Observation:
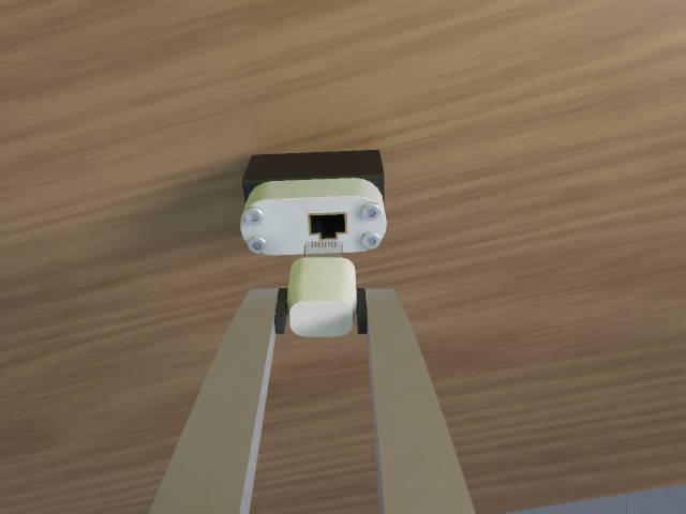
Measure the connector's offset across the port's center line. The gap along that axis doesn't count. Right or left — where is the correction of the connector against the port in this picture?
Right

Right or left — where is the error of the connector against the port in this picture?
Left

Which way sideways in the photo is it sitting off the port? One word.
left
